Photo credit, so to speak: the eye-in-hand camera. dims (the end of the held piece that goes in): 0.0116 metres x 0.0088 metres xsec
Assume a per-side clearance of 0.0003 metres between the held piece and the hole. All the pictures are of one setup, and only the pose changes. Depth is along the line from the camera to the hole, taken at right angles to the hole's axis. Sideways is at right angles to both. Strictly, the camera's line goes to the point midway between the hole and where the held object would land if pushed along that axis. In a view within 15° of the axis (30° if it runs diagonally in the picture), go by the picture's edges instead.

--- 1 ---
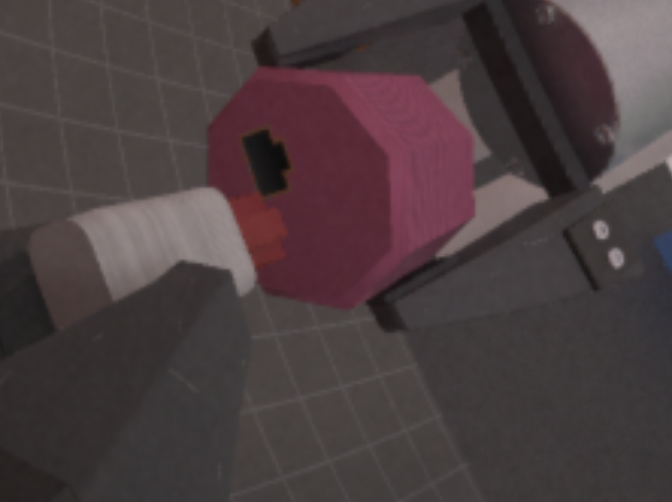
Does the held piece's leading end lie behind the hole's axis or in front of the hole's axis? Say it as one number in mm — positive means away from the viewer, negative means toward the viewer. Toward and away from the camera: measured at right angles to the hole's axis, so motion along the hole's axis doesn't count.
-7.7
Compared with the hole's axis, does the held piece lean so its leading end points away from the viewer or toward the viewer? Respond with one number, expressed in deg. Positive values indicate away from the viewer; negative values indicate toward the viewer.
1
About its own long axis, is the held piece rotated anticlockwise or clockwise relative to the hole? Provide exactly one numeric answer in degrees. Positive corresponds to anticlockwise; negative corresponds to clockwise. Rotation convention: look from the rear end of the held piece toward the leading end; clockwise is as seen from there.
0
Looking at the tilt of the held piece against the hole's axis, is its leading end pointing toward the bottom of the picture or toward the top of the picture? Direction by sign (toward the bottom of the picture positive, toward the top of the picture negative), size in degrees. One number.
-2
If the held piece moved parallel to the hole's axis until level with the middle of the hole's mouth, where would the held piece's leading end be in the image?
(311, 213)
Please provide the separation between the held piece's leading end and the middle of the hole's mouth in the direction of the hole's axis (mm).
18.2 mm

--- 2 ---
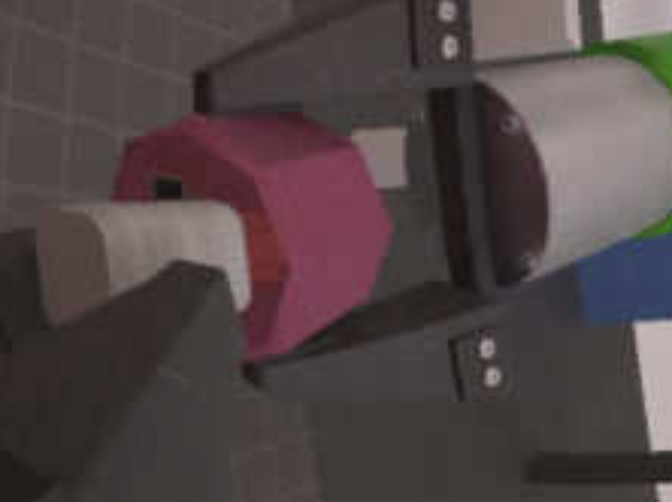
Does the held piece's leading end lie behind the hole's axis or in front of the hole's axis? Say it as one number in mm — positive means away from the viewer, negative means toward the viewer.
-22.2
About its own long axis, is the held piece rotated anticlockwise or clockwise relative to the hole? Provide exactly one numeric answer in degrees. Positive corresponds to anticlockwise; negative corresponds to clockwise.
6
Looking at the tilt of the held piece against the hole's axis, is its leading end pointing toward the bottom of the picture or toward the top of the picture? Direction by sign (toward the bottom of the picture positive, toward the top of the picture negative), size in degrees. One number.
6
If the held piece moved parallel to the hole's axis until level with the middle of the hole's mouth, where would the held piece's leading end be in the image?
(275, 241)
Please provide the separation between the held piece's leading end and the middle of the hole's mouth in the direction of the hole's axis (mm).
5.3 mm

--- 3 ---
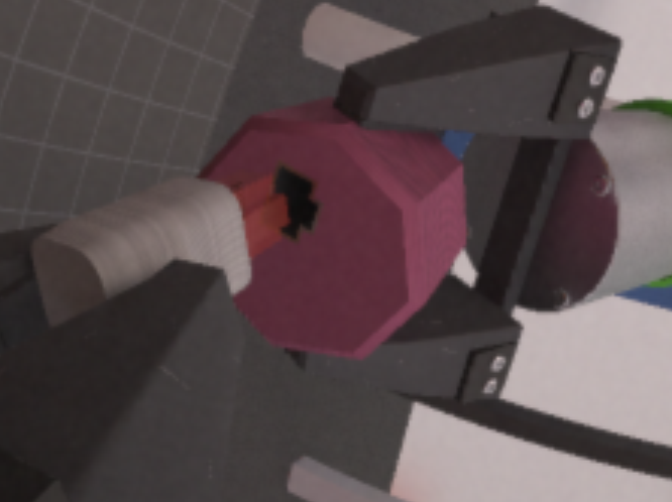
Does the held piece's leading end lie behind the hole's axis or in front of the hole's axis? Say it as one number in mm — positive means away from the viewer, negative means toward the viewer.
-2.1
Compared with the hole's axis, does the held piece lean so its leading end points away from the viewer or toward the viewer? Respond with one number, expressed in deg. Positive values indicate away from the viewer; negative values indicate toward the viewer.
-9
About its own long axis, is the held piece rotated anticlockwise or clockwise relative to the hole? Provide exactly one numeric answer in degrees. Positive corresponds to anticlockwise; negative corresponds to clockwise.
24
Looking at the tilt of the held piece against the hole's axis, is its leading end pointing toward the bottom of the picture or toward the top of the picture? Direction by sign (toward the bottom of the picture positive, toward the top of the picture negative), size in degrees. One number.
-1
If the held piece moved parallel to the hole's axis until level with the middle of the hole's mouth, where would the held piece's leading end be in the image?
(291, 189)
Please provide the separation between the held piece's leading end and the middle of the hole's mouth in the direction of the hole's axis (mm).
12.7 mm

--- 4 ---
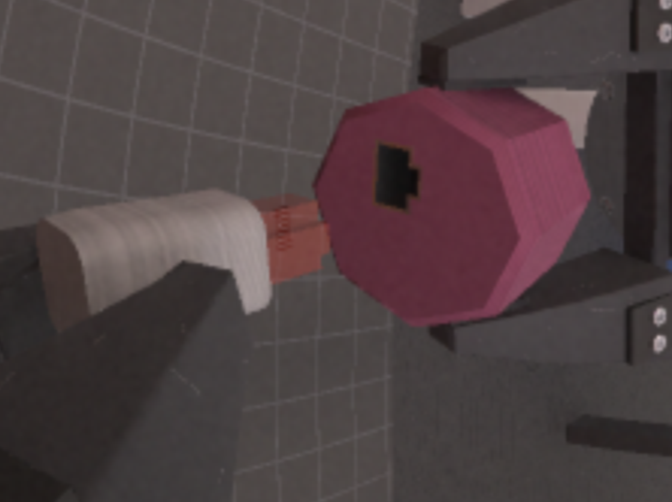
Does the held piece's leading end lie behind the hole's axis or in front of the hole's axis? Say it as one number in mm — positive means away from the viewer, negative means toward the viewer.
2.3
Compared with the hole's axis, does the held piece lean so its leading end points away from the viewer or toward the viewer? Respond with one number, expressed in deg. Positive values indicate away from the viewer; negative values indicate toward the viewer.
-9
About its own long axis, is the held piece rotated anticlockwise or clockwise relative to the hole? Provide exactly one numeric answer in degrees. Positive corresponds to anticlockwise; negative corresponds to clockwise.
4
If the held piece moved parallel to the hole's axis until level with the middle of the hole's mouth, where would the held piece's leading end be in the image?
(391, 200)
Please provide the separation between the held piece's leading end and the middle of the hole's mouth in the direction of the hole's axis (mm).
29.1 mm

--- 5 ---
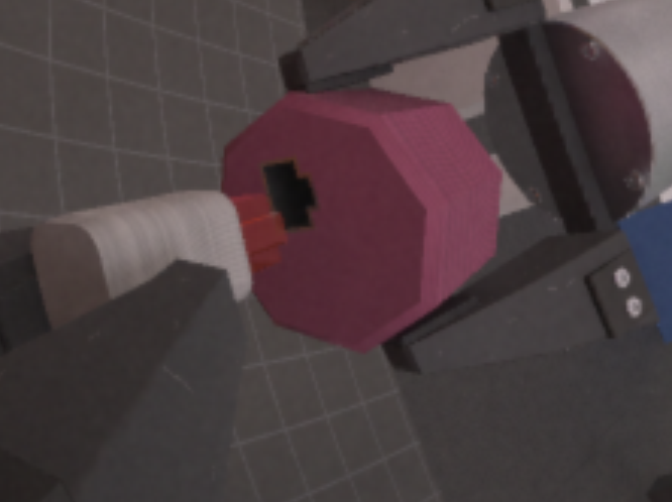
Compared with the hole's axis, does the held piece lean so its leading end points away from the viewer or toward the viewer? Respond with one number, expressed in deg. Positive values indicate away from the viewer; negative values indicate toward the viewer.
0
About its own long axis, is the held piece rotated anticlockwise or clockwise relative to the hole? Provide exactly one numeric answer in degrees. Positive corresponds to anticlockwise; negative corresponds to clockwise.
-5
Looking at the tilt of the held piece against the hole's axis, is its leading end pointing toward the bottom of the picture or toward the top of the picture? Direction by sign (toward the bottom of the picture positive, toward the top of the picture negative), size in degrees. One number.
0
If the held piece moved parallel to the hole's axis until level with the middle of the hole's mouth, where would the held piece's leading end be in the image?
(292, 217)
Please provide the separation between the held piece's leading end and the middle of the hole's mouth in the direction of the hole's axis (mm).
11.7 mm
